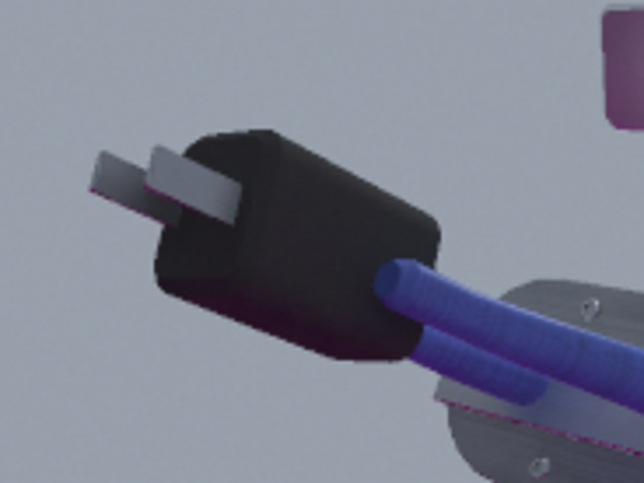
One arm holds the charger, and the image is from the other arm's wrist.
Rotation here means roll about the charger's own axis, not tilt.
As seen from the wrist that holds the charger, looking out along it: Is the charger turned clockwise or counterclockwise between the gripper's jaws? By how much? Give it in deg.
9° clockwise
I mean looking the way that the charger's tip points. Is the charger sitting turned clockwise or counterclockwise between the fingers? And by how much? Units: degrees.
9° clockwise
